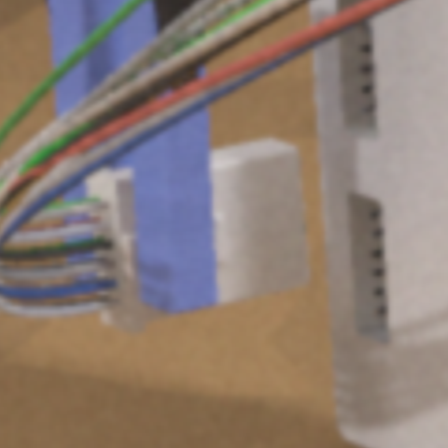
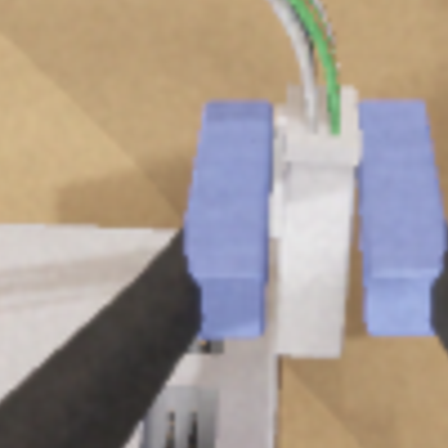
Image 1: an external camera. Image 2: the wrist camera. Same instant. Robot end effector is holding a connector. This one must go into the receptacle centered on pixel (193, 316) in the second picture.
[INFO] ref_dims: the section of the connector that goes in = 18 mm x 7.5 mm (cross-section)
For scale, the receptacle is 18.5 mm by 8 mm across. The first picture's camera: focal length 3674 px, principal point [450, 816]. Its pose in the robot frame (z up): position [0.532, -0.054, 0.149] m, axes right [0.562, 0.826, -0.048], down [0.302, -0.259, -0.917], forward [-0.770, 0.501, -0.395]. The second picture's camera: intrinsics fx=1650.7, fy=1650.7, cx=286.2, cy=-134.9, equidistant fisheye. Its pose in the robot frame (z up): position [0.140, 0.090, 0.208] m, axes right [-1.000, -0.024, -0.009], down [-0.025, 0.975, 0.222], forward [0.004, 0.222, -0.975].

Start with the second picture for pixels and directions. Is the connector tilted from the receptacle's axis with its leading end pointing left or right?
left
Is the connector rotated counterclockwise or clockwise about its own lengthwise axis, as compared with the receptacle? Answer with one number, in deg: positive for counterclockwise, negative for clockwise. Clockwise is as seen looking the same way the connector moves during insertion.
0
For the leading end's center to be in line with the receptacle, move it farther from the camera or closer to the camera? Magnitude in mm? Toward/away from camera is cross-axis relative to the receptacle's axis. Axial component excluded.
5.5 mm farther
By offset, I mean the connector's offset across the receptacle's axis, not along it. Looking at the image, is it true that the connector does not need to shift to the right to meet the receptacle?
Yes
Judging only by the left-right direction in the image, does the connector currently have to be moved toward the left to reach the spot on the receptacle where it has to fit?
Yes
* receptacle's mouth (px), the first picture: [368, 268]
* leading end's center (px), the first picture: [291, 211]
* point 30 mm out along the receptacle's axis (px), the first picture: [161, 313]
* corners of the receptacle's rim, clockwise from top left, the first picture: [347, 189], [382, 201], [390, 346], [355, 333]
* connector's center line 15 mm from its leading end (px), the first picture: [187, 234]
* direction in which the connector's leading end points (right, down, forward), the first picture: [0.84, -0.27, 0.46]
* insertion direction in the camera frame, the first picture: [0.83, -0.26, 0.50]
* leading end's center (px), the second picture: [307, 321]
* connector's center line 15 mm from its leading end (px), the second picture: [315, 205]
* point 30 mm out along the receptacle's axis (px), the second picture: [194, 85]
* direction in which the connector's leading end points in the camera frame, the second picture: [-0.06, 0.98, 0.20]
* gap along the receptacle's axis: 2.6 mm
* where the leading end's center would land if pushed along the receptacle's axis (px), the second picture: [306, 340]
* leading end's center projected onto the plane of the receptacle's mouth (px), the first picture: [308, 208]
